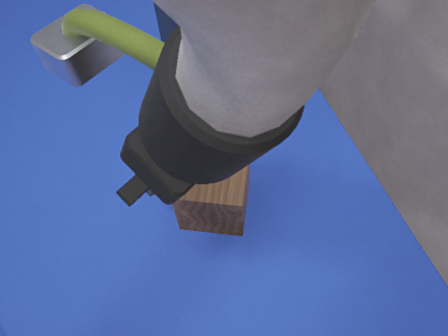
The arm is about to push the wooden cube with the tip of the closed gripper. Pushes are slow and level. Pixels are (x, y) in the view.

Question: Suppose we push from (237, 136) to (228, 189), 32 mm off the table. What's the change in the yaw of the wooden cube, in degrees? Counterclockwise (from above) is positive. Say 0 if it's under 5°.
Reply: -50
